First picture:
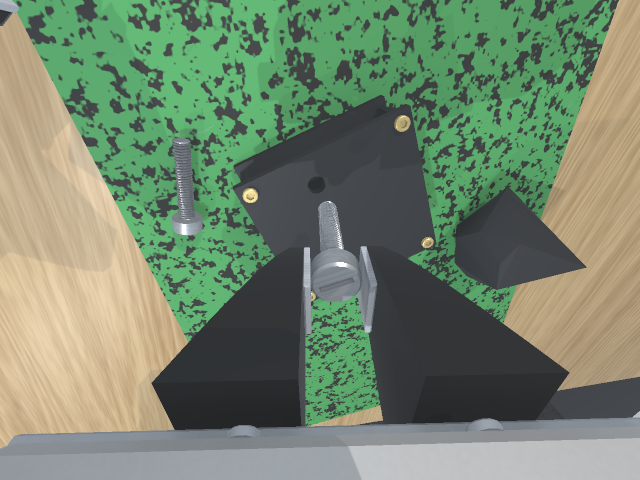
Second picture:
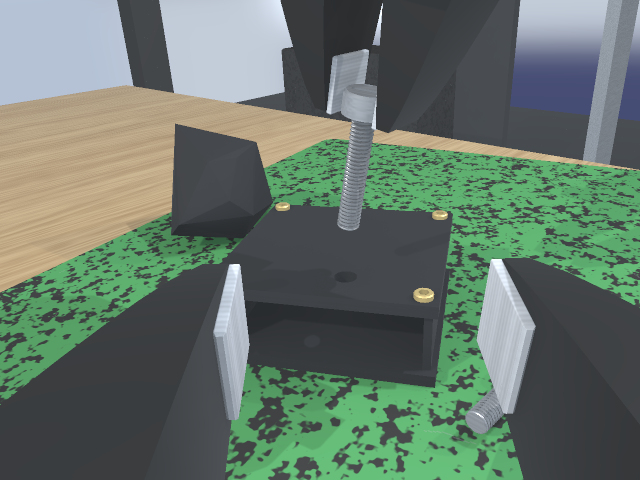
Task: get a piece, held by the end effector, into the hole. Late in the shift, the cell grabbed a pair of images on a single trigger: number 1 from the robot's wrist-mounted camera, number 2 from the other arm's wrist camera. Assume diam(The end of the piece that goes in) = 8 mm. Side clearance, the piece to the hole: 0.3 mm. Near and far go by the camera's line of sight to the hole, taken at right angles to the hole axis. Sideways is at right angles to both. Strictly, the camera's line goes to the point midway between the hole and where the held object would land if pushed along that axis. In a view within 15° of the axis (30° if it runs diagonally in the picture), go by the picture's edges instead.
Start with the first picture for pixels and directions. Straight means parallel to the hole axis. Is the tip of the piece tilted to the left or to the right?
The tip is tilted to the right.

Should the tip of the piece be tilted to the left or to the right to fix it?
The tip should be tilted to the left.

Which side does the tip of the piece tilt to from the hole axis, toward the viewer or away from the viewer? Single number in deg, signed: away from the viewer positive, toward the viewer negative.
5

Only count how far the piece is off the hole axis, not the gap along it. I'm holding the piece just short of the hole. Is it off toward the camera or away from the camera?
It's off away from the camera.

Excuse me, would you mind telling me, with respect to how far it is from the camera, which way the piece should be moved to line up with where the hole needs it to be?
Nearer the camera
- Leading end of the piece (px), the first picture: (327, 209)
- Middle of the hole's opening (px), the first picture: (316, 185)
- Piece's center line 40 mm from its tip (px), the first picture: (334, 267)
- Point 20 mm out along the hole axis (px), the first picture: (327, 203)
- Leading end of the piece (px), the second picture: (348, 225)
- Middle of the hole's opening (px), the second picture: (345, 276)
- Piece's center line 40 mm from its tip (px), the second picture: (364, 116)
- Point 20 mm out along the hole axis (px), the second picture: (343, 226)
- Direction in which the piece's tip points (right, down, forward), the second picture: [-0.11, 0.84, 0.54]
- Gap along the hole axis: 19.4 mm
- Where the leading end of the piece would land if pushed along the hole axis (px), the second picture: (349, 273)
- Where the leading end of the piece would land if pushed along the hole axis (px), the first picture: (317, 190)
